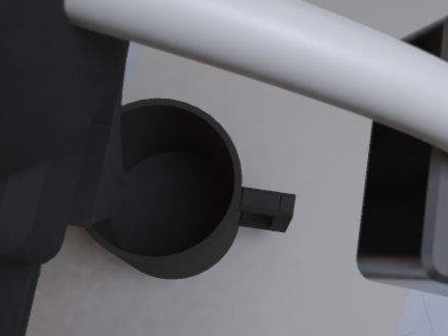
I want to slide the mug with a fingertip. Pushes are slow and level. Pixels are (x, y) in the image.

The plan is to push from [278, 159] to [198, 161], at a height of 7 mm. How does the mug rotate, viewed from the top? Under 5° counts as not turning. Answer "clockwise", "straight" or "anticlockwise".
anticlockwise

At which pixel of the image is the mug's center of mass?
[177, 202]
